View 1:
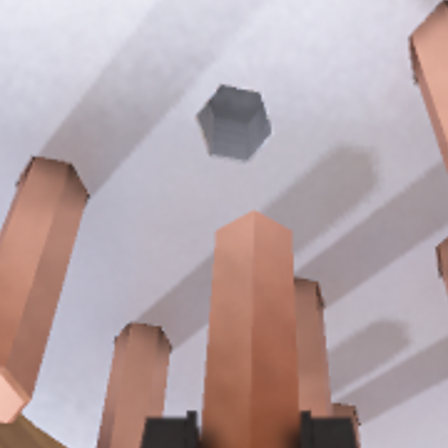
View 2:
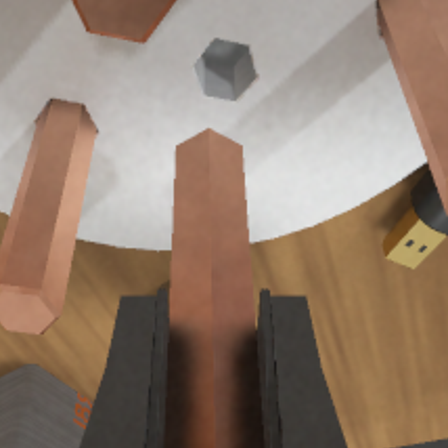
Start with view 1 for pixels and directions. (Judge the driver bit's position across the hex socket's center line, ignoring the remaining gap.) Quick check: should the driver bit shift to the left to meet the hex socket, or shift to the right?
It should shift to the left.
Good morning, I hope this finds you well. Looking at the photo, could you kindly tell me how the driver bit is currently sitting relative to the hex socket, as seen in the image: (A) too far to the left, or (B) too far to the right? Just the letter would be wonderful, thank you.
B
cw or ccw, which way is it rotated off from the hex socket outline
cw
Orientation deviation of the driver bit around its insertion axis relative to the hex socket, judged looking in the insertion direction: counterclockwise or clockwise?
clockwise
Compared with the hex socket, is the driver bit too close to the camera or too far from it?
Too far
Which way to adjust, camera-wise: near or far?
Near.
